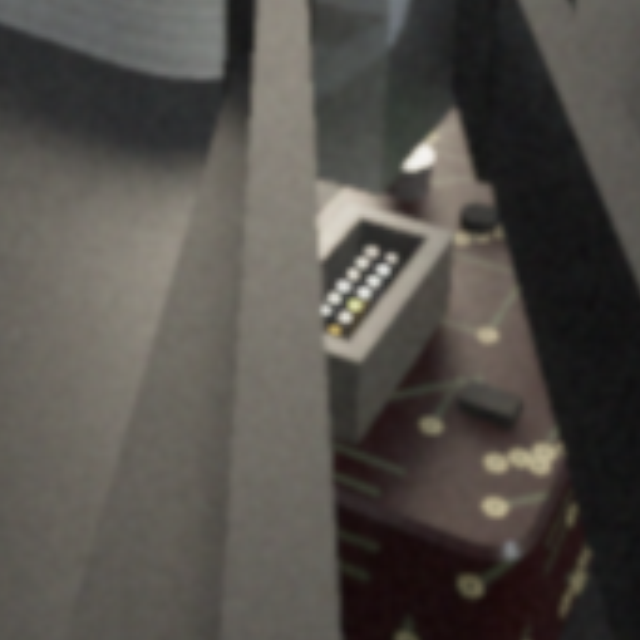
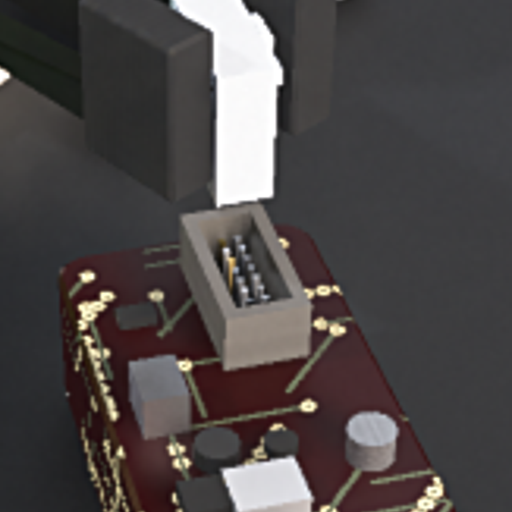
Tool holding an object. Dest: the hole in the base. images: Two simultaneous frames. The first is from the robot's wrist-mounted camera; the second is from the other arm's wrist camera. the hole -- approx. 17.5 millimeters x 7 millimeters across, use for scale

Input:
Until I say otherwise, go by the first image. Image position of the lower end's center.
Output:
(383, 141)
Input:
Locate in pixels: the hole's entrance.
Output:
(354, 274)
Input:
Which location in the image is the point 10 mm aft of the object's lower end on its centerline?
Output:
(389, 30)
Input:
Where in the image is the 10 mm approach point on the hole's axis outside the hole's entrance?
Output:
(359, 172)
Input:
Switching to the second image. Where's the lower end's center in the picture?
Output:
(222, 160)
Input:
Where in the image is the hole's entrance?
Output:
(243, 258)
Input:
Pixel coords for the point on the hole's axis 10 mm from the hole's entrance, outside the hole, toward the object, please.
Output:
(245, 192)
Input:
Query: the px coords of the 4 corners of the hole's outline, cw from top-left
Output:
(197, 221), (250, 212), (293, 298), (236, 308)
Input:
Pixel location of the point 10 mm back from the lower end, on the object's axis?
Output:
(223, 87)
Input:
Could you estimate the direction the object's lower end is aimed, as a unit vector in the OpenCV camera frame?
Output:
[0.04, 0.74, 0.67]
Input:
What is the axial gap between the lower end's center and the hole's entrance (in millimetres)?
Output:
14.2
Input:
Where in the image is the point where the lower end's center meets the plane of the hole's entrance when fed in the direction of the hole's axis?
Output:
(221, 256)
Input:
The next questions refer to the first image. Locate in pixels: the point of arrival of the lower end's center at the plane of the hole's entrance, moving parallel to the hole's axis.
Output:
(376, 290)
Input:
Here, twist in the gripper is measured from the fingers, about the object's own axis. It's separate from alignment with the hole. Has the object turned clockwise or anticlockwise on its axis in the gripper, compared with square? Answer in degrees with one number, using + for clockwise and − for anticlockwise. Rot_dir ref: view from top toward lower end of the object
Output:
27
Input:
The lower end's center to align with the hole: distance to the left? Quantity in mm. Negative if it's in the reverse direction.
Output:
1.9
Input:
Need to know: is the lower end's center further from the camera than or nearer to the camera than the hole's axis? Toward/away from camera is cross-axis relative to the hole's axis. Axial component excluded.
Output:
Nearer
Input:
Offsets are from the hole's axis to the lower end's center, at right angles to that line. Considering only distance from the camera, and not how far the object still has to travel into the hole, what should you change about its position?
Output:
Move it farther from the camera
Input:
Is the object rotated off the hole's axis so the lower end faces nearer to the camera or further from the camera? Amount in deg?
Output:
0 degrees
